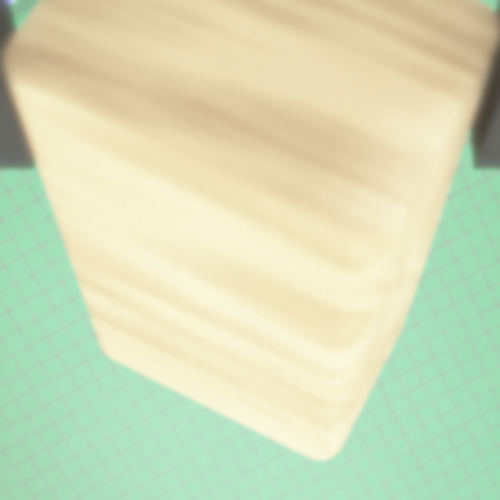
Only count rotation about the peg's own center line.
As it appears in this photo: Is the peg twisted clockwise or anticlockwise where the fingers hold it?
Clockwise
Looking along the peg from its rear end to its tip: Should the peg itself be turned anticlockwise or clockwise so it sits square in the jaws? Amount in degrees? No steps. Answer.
Anticlockwise, 27 degrees
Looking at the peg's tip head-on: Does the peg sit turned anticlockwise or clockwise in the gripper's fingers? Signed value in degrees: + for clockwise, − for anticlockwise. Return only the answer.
-27
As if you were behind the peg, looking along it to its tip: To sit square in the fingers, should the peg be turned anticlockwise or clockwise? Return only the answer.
Anticlockwise
